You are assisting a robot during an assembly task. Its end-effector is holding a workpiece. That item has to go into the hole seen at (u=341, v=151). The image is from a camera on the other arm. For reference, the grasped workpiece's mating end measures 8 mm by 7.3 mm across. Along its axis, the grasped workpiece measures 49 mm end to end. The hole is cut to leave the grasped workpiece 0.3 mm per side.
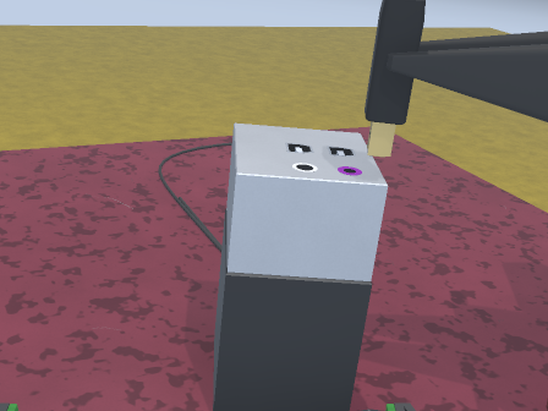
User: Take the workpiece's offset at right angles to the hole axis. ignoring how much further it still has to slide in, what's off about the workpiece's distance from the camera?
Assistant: it's too close
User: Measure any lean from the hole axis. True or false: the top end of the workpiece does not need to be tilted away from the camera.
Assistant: False
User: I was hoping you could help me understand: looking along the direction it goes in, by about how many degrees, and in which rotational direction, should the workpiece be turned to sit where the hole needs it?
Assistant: 8° counterclockwise
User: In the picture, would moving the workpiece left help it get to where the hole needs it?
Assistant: Yes
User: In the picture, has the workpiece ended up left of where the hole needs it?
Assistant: No
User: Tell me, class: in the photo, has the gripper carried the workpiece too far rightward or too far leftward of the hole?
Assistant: It has carried it too far rightward.
